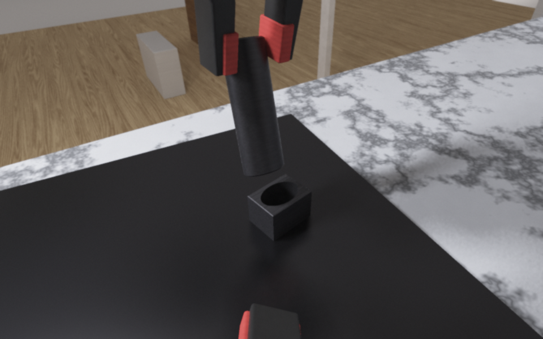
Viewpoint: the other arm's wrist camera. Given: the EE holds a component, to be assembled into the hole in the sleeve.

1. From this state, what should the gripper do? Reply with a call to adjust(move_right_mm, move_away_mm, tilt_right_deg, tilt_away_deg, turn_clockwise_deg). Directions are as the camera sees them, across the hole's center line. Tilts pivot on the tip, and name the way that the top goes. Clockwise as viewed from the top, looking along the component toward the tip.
adjust(7.9, 2.0, 7, -20, -3)
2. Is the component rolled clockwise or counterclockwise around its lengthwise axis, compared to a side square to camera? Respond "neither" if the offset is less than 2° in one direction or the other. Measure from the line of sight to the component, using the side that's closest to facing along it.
counterclockwise
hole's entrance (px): [279, 193]
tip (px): [264, 170]
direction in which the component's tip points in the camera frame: [0.16, 0.94, 0.30]
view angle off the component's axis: 72.9°
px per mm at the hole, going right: 1.8
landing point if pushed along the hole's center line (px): [265, 196]
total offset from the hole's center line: 8.1 mm
